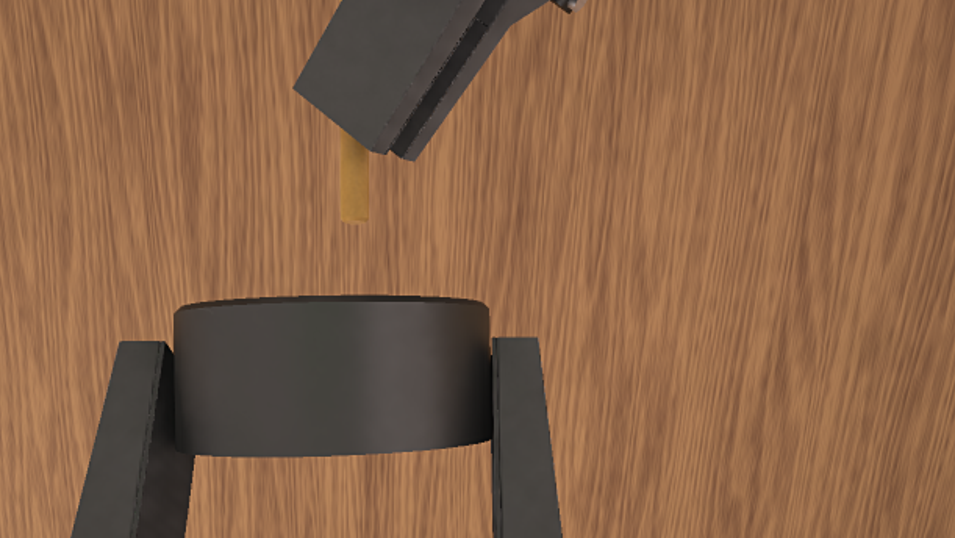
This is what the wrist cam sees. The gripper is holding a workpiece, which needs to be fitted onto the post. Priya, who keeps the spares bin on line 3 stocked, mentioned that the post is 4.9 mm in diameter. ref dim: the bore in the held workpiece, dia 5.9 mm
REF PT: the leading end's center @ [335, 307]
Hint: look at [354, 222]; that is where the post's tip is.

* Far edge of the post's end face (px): [354, 224]
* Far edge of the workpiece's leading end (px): [337, 315]
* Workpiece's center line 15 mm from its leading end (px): [337, 418]
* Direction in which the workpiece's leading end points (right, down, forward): [-0.03, -1.00, 0.03]
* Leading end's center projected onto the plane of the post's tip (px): [335, 180]
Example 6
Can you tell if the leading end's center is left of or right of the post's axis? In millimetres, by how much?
Left, 3 mm
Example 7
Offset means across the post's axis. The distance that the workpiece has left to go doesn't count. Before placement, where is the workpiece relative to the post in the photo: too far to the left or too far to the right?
It's too far to the left.
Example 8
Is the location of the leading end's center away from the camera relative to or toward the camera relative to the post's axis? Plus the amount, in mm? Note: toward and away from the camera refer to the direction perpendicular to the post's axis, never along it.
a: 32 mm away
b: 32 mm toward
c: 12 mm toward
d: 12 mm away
b
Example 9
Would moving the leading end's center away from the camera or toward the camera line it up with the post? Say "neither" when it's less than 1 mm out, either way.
Away
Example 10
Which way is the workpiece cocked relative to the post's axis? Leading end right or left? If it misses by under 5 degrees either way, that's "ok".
ok
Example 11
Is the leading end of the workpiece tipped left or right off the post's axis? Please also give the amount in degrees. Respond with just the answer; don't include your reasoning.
Left, 1 degree
